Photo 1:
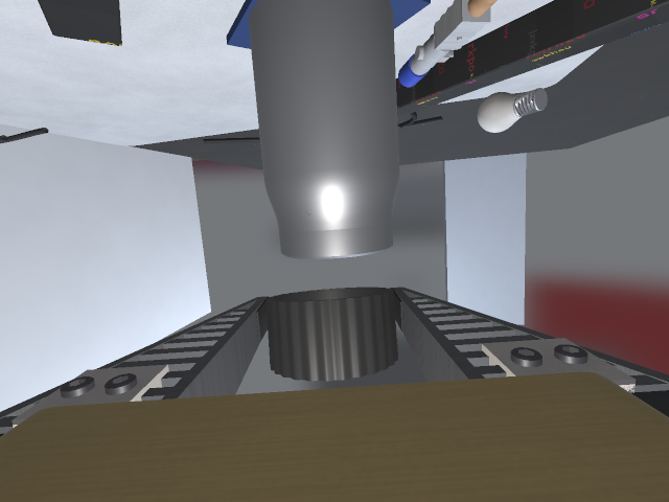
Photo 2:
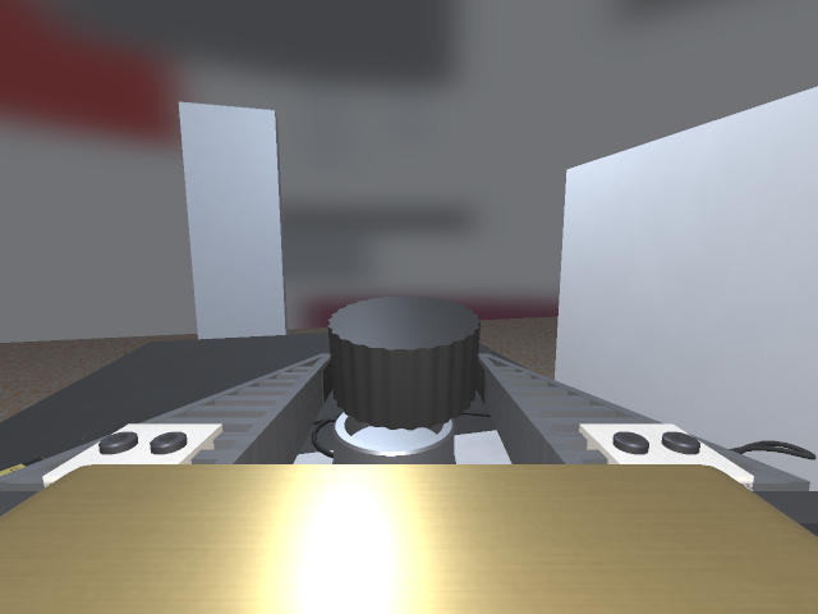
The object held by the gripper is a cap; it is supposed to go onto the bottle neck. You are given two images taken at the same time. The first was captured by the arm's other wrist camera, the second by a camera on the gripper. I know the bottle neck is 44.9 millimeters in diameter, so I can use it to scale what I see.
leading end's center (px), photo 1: (329, 293)
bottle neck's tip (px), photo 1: (337, 249)
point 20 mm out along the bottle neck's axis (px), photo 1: (340, 297)
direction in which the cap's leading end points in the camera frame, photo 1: [-0.07, -1.00, 0.04]
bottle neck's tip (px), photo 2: (394, 421)
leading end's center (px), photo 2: (404, 385)
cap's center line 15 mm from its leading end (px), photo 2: (404, 346)
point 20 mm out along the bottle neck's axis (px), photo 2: (393, 369)
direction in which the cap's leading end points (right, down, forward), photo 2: [0.00, 0.95, 0.32]
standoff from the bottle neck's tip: 16 mm
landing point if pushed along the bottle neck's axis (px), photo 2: (404, 429)
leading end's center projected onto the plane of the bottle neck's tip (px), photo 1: (326, 252)
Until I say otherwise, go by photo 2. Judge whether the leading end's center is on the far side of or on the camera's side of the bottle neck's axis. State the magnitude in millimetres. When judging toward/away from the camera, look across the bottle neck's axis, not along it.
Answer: 7 mm to the camera's side
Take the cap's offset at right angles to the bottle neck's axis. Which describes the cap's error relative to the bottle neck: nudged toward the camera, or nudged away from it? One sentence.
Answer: It's nudged toward the camera.
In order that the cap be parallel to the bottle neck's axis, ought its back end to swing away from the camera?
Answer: yes
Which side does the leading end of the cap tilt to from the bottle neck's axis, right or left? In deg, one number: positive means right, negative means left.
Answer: +0.4
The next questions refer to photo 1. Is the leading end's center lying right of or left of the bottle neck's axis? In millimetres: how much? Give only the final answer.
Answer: 4 mm left
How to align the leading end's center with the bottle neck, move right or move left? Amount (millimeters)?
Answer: 4 mm right
